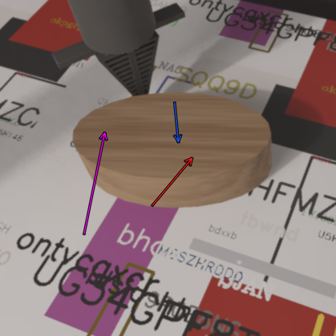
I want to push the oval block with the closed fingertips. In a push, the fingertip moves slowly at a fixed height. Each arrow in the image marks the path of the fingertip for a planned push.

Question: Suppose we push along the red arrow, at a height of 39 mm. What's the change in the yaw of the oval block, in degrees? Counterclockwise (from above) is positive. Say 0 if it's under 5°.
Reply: 21

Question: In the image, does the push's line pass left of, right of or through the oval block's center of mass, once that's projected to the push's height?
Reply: Right of it

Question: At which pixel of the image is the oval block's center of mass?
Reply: (175, 148)

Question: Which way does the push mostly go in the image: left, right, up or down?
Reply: up

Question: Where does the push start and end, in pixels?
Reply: From (152, 205) to (191, 158)
